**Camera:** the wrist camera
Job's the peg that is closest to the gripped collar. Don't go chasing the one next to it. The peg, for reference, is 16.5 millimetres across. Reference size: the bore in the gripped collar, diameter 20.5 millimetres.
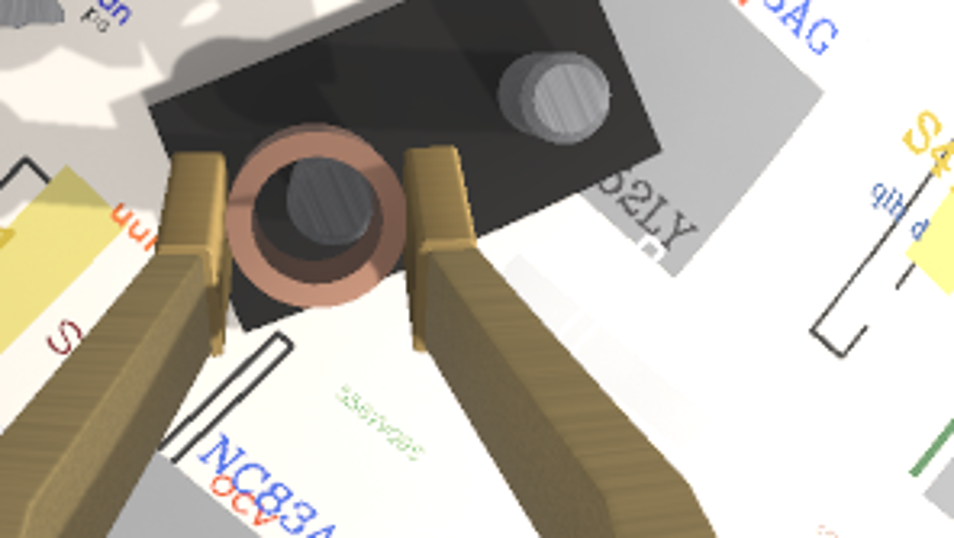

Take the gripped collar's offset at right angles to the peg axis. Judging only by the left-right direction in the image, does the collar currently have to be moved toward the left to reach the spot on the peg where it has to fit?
No

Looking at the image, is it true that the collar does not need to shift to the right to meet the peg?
No

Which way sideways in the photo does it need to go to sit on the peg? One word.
right
